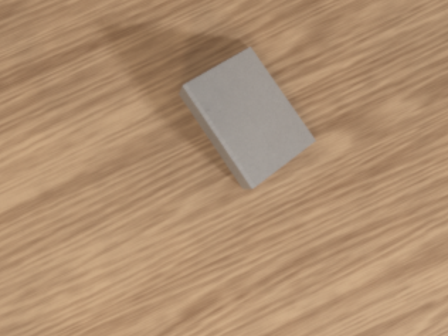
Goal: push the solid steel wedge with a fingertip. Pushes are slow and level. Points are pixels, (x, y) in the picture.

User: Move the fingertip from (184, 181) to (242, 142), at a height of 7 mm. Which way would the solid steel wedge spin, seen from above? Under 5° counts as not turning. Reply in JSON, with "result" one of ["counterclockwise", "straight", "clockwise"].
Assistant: {"result": "counterclockwise"}
